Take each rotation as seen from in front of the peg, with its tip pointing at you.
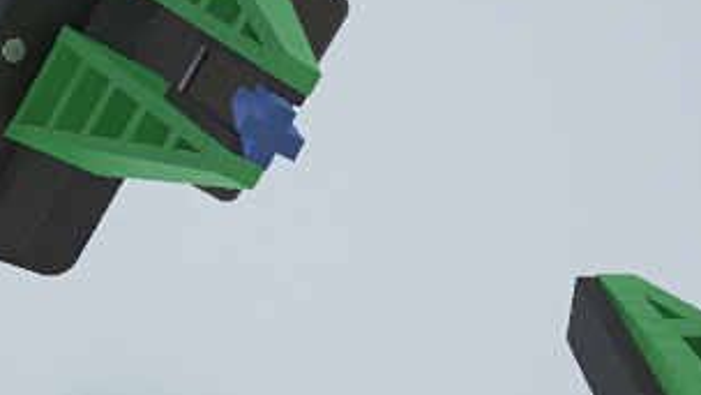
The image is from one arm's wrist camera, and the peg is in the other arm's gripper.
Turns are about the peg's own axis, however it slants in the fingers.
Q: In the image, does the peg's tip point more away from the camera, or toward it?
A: toward
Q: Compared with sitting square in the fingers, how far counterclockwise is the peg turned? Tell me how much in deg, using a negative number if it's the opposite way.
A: +3
